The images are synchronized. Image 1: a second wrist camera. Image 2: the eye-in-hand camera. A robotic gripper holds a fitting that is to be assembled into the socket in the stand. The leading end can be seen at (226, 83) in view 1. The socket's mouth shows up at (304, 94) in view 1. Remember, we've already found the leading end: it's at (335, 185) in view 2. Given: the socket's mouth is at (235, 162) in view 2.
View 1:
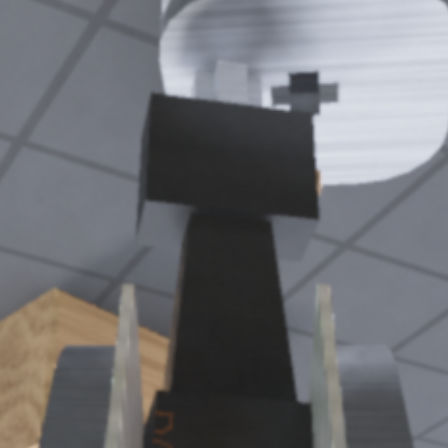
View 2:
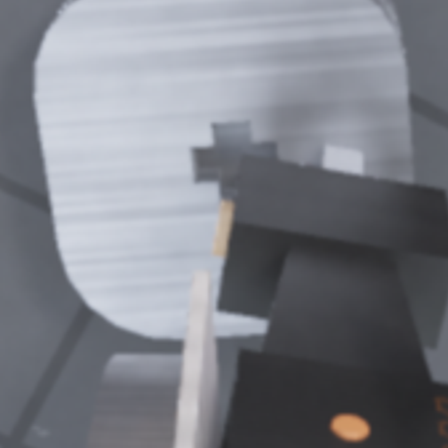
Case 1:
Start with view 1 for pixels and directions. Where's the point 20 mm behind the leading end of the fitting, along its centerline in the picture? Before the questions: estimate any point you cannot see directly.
(226, 256)

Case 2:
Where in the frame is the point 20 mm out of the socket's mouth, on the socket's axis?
(313, 266)

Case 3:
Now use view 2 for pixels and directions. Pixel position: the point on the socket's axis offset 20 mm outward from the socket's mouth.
(216, 276)

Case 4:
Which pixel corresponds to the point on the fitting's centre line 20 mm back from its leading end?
(335, 303)

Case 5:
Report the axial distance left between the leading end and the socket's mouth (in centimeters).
0.02 cm

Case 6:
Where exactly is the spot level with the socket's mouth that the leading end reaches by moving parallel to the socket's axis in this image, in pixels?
(335, 184)

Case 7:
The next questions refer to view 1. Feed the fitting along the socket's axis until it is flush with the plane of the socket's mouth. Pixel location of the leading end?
(226, 82)

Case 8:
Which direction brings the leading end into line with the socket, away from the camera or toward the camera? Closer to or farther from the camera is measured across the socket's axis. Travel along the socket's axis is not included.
away

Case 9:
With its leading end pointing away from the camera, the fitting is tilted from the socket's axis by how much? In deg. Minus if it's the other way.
0

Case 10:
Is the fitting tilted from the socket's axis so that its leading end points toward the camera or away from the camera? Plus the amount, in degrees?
0°

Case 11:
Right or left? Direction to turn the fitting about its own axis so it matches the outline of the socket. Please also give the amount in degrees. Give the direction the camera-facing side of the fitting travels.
left, 16°

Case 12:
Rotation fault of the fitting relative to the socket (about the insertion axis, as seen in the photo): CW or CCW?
CW

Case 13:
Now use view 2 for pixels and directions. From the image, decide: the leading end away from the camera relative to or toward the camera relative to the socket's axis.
away

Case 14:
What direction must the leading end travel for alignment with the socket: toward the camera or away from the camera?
toward
